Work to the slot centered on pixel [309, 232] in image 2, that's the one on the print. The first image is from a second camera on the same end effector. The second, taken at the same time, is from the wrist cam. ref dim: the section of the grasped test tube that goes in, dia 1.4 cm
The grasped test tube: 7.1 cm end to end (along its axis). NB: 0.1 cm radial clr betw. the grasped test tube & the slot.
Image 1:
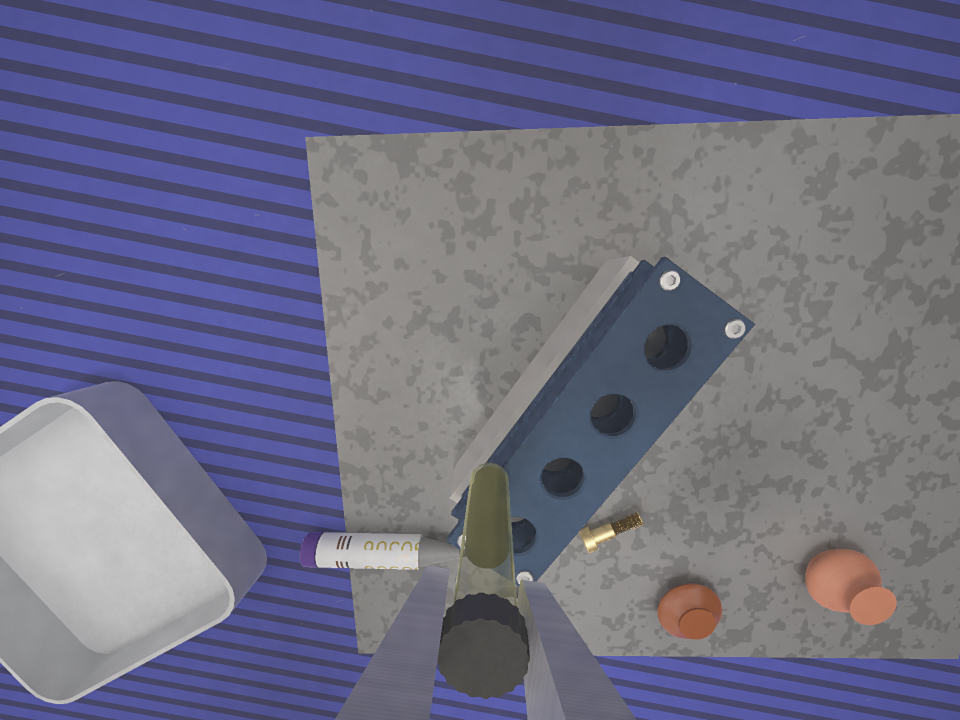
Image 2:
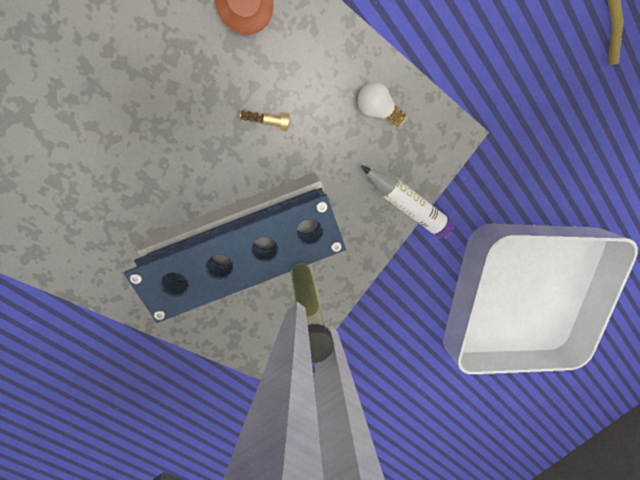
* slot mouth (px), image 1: (516, 536)
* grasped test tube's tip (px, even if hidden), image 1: (489, 479)
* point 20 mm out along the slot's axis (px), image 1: (520, 575)
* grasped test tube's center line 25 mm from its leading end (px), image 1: (488, 518)
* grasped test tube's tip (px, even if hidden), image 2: (301, 272)
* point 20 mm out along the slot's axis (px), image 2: (314, 244)
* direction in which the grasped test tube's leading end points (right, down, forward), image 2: [-0.14, -0.39, 0.91]
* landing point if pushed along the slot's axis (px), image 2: (301, 270)
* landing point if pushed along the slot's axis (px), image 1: (489, 477)
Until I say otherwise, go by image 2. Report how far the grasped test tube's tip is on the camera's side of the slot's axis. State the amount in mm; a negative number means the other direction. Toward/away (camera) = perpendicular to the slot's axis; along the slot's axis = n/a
-23.9
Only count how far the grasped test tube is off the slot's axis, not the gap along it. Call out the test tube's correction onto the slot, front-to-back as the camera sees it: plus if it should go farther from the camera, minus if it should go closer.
-23.9 mm
